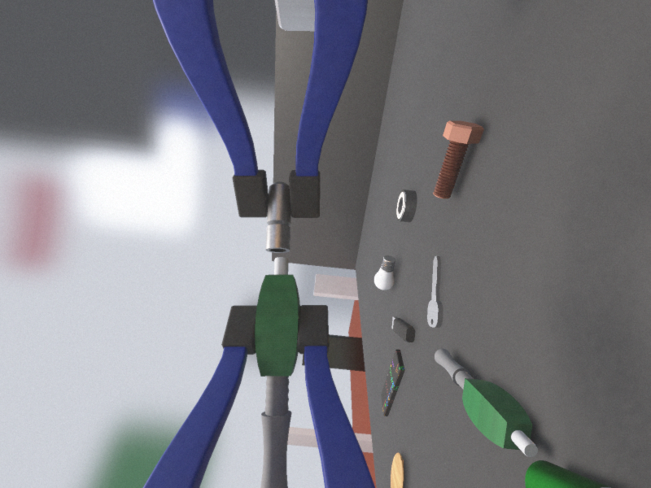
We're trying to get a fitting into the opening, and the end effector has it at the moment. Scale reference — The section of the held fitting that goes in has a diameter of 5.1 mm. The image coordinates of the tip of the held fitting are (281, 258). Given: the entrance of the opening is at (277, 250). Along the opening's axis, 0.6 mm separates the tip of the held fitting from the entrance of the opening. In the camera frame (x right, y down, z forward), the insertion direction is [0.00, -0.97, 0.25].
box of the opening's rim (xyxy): [269, 248, 286, 252]
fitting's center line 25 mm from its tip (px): (279, 328)
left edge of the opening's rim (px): (269, 250)
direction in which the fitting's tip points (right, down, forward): [-0.01, -0.96, 0.29]
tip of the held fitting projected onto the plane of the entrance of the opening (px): (281, 257)
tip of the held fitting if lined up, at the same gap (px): (277, 252)
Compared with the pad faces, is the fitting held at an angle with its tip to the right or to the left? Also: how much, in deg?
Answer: 0°
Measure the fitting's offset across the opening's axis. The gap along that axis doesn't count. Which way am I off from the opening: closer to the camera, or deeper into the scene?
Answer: Deeper into the scene.
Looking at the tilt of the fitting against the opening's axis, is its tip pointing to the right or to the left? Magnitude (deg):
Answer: 0°
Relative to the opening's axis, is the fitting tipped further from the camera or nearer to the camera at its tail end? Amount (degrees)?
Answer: 3° nearer
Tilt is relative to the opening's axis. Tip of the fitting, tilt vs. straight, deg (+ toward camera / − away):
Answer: -3°
